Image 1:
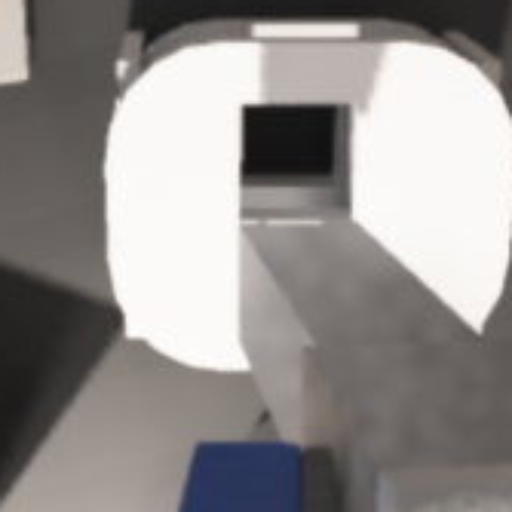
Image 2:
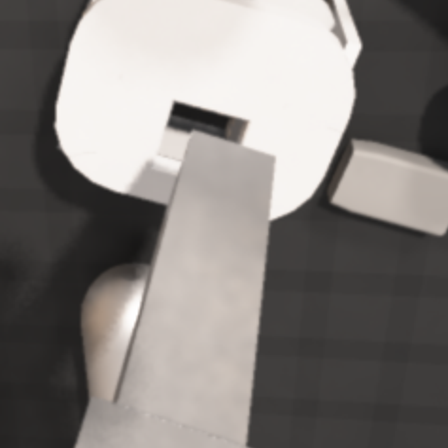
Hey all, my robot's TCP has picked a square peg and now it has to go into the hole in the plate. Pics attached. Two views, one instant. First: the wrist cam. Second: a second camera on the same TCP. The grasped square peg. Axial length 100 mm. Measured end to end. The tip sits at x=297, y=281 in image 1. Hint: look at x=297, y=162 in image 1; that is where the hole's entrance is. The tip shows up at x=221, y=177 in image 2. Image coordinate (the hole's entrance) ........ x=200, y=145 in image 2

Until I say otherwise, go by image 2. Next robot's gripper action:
Tilt the square peg's tail end 5.6° right and 2.3° to the near side, pivoting on its tip. Shift the square peg 5 mm left and 9 mm to the far side. Then guide it straight in.

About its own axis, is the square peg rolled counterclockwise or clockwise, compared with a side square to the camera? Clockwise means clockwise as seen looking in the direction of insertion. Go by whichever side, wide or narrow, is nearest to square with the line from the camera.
clockwise
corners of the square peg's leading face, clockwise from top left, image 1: x=237, y=223, x=357, y=220, x=354, y=337, x=237, y=341
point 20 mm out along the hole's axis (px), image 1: x=308, y=193
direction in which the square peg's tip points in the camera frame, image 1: [-0.14, -0.34, 0.93]
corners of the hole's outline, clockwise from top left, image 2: x=173, y=101, x=249, y=122, x=225, y=186, x=153, y=167
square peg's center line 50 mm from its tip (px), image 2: x=183, y=365
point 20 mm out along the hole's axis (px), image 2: x=197, y=191
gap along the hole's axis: 29 mm
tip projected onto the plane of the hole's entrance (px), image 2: x=222, y=109
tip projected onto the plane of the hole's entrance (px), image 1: x=282, y=225

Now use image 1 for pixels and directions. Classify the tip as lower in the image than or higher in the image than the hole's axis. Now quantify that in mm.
lower, 10 mm

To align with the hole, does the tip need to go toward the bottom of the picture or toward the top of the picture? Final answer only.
up
